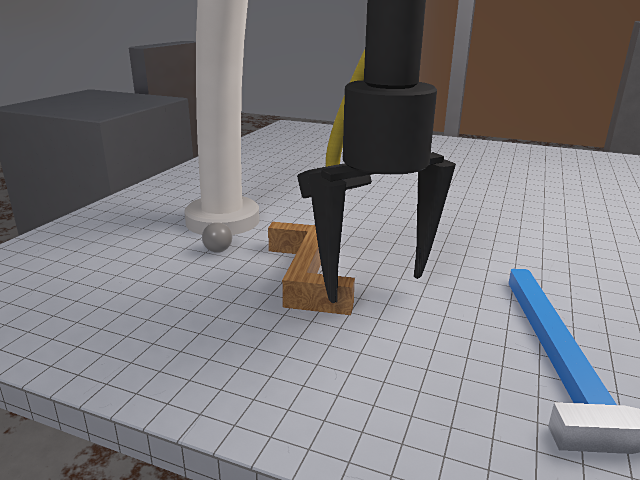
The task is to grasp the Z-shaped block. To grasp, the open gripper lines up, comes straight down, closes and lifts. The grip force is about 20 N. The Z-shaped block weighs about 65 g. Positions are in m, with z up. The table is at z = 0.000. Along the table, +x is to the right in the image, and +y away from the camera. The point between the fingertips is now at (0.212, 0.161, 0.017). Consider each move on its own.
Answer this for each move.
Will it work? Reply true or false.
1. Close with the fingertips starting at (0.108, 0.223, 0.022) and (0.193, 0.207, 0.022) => true
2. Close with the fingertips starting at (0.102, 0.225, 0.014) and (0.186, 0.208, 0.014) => true
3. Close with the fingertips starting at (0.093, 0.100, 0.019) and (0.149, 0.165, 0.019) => false
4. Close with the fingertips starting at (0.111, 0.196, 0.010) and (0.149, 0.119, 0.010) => false
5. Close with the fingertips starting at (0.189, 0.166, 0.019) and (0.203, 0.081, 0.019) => false
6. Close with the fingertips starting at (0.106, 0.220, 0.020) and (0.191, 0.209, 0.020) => true
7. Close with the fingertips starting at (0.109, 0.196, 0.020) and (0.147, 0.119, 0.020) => false
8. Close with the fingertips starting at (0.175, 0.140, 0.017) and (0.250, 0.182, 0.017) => false
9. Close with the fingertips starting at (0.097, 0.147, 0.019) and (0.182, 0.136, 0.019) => false
